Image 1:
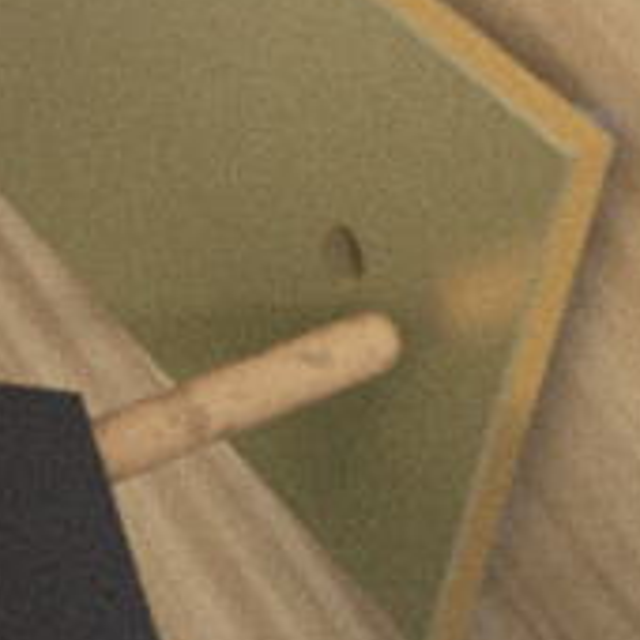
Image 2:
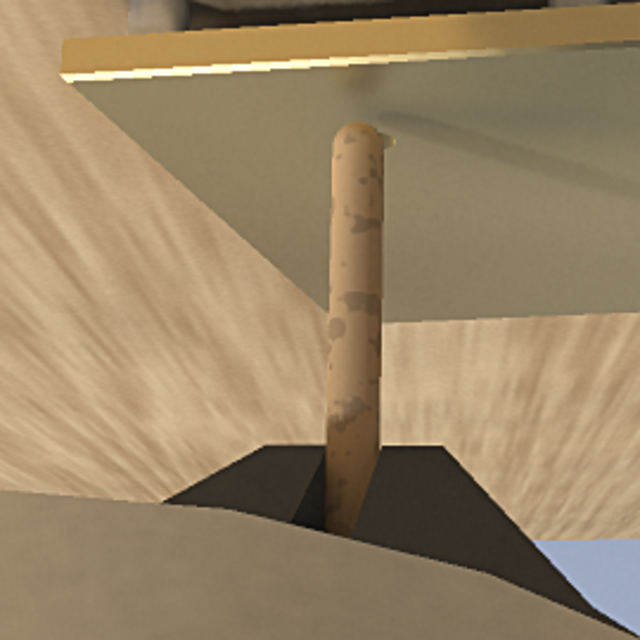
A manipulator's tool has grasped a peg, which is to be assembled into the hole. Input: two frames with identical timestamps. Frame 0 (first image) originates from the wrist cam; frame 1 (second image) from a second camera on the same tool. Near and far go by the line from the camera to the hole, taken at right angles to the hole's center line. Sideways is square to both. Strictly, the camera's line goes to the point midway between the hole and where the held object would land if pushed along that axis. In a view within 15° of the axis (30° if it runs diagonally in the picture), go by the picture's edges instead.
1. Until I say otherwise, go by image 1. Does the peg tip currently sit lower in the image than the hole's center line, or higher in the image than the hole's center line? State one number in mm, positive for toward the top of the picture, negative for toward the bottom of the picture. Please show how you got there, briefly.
Tip at [391, 334], hole at [342, 253]
Gap along the axis ≈ 1.4 mm
Pushed straight in, it lands at [407, 328]
Its miss has a component of 93.1 px toward the bottom of the picture
Scale that way ≈ 14.96 px/mm
Offset = 93.1 / 14.96 = 6.2 mm
=> -6.2
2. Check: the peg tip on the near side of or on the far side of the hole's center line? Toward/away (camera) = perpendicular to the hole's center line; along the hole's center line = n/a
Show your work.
Image 1: tip at [391, 334], hole at [342, 253]
Image 2: tip at [359, 124], hole at [370, 140]
Let g be the gap along the axis, d the offset away from image 1's camera, and s the offset downward in image 1
s ≈ 6.2 mm
In image 1 it looks -1.0 mm out along the axis: 0.82 g + 0.57 d - 0.01 s = -1.0
In image 2 it looks -0.9 mm across the axis (right is positive): 0.92 d + 0.39 s = -0.9
Solving: g = 1.4 mm, d = -3.6 mm
=> Near side
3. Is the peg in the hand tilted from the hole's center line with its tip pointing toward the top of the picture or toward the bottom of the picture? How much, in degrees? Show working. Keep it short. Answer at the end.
Tip at [391, 334]
20 mm back along its center line: [150, 432]
If it were straight, that would be at [150, 432]
The difference has a component of 0.0 px toward the bottom of the picture
At about 16.3 px/mm, that's 0.0 / 16.3 = 0.0 mm
Its back end leans asin(0.0 / 20) = 0° that way
=> 0°
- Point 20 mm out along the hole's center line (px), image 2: [366, 364]
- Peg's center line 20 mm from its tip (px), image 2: [354, 360]
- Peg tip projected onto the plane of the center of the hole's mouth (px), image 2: [359, 108]
